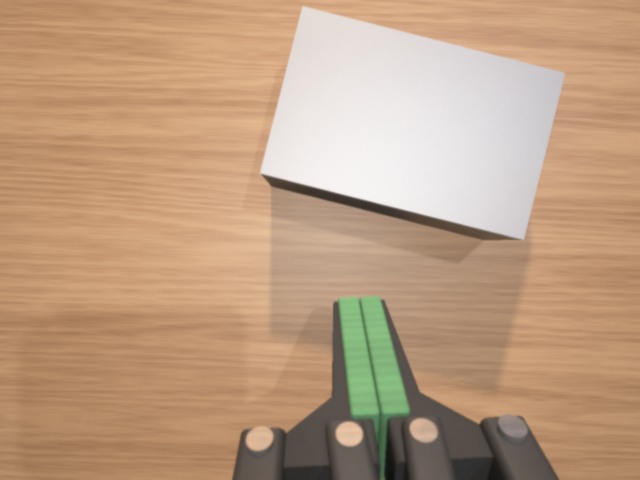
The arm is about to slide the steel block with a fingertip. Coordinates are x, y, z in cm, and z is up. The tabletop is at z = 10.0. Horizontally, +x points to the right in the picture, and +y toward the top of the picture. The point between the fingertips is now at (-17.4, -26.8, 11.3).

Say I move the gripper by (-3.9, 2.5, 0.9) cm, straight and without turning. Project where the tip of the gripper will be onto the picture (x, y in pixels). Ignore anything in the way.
(205, 235)

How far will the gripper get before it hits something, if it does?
All the way

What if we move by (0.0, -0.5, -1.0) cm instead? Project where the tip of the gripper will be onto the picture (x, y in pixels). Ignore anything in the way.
(355, 335)
